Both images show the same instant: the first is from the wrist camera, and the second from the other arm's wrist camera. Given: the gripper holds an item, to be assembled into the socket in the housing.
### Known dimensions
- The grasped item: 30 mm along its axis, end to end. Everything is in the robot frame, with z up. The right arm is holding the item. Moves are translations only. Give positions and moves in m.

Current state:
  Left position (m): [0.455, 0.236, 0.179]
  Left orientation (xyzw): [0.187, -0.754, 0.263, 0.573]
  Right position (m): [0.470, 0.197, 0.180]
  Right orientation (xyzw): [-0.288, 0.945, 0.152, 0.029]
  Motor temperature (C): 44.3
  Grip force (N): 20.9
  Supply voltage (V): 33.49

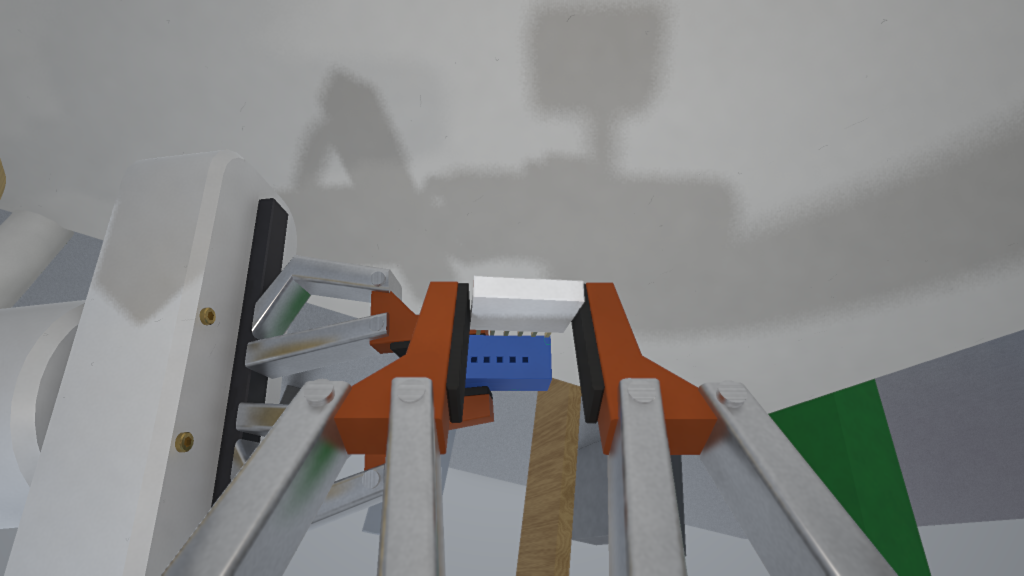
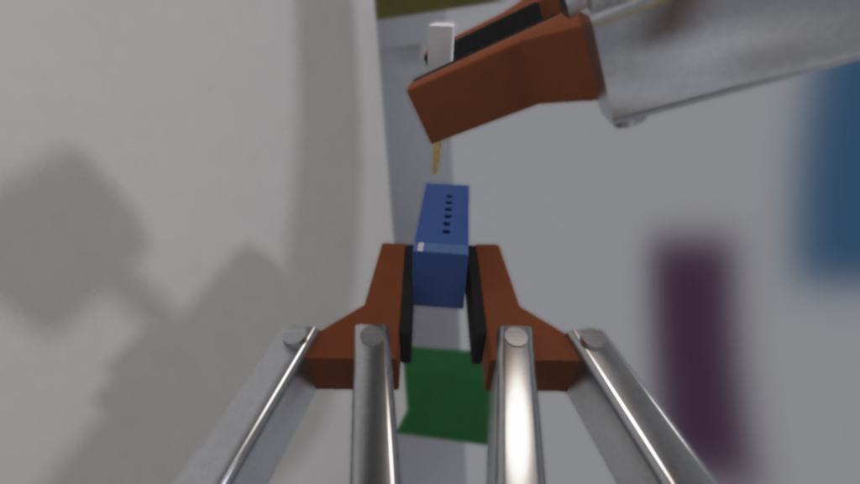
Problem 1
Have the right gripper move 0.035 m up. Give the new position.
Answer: [0.470, 0.197, 0.215]
